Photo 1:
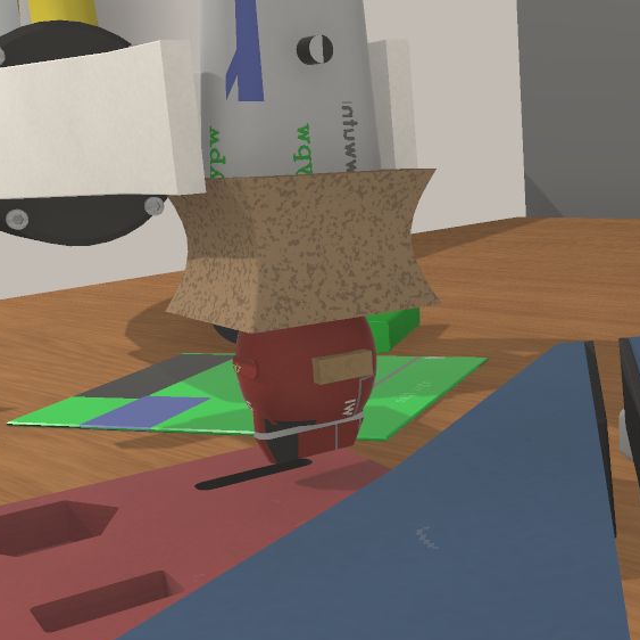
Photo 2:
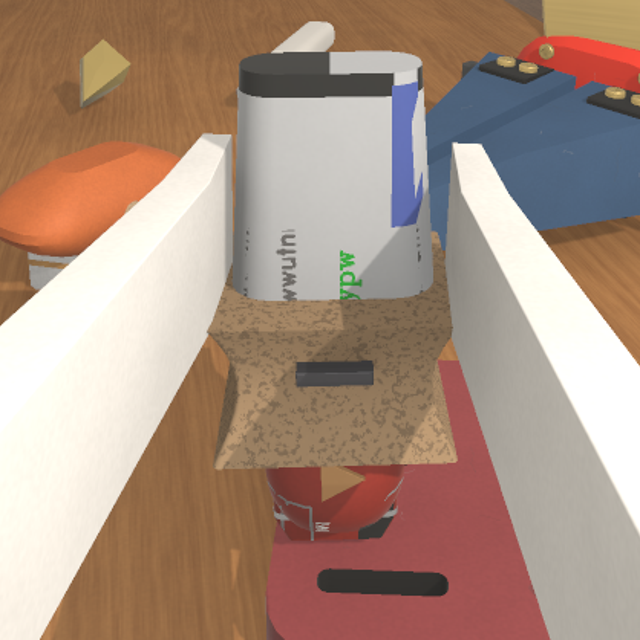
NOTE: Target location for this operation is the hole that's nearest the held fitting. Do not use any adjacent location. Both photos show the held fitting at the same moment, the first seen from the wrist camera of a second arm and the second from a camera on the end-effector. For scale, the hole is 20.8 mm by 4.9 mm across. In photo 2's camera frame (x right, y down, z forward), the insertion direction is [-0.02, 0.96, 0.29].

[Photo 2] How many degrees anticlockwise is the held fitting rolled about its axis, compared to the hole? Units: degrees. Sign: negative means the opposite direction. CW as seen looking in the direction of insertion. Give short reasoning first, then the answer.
Across its bottom, its midline runs from [287, 534] to [384, 531]
Matched to the hole, that would run from [287, 531] to [384, 533]
So it's rolled about 4° anticlockwise
Final answer: 4
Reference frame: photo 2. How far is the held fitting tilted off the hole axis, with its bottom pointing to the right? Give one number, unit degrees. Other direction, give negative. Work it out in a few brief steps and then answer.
Bottom at [335, 532]
50 mm back along its center line: [333, 255]
If it were straight, that would be at [340, 255]
The difference has a component of 7.5 px to the left
At about 6.72 px/mm, that's 7.5 / 6.72 = 1.1 mm
Its rear end leans asin(1.1 / 50) = 1° that way, so its bottom points to the right
Final answer: 1
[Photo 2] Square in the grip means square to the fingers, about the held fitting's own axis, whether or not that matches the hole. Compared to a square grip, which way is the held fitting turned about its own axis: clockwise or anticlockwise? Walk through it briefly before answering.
Across its bottom, its midline runs from [287, 534] to [384, 531]
Square in the fingers, that would run from [287, 531] to [384, 533]
So it's rolled about 4° anticlockwise
Final answer: Anticlockwise
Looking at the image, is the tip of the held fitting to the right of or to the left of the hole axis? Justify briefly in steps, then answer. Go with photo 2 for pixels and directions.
Bottom at [335, 532], hole at [382, 582]
Gap along the axis ≈ 3.5 mm
Pushed straight in, it lands at [335, 549]
Its miss has a component of 47.7 px to the left
Scale that way ≈ 6.2 px/mm
Offset = 47.7 / 6.2 = 7.7 mm
Final answer: Left
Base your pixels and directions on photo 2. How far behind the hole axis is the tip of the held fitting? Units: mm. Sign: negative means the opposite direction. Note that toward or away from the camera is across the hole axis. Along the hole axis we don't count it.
6.6
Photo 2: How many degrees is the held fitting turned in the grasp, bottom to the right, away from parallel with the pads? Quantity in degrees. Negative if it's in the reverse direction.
2
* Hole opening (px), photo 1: [255, 473]
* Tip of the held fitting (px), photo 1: [312, 452]
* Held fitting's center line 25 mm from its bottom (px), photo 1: [303, 305]
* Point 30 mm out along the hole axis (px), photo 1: [238, 299]
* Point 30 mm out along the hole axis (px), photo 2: [388, 419]
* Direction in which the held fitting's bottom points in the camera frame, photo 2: [0.00, 0.96, 0.29]
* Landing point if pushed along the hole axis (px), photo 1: [314, 472]
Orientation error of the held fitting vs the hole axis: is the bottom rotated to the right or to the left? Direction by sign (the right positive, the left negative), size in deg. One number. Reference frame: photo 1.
-1
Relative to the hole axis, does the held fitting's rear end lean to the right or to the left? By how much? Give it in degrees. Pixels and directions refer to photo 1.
Right, 1°
